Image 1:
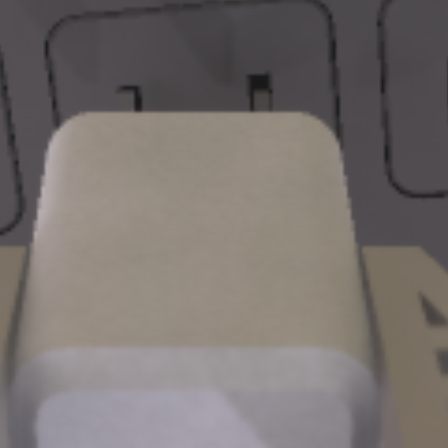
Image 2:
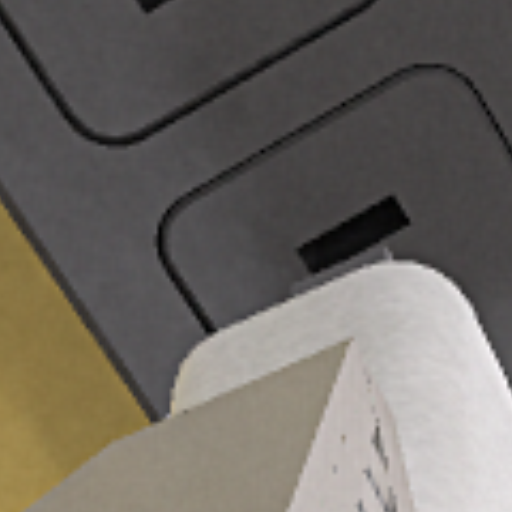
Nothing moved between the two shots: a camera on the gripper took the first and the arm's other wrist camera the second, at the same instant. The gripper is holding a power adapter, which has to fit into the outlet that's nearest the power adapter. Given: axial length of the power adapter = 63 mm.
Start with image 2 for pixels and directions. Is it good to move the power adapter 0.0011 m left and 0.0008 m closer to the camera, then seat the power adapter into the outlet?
Not yet. That move goes the wrong way. Roll the power adapter 6° counterclockwise, as seen from its rear end. Shift the power adapter 0.0011 m right and 0.0008 m closer to the camera. Then slide it straight in.
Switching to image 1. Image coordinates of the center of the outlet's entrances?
(196, 114)
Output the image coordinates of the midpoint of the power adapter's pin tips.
(194, 120)
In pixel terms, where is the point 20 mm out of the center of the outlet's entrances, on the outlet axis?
(197, 198)
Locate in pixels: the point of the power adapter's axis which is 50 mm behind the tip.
(194, 379)
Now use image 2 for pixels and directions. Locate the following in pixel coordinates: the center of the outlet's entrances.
(405, 319)
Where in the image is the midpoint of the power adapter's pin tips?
(387, 361)
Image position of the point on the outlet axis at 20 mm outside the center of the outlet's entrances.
(407, 448)
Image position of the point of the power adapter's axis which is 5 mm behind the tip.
(387, 393)
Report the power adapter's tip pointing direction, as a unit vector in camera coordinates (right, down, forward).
[0.00, -0.48, 0.88]
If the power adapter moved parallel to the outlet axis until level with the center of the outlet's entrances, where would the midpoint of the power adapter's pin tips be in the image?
(387, 331)
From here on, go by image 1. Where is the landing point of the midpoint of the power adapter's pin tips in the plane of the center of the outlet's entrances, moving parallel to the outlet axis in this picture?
(194, 101)
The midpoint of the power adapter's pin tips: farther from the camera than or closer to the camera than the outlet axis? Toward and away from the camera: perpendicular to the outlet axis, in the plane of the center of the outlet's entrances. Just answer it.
Closer
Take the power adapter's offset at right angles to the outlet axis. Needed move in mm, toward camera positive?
-1.4 mm
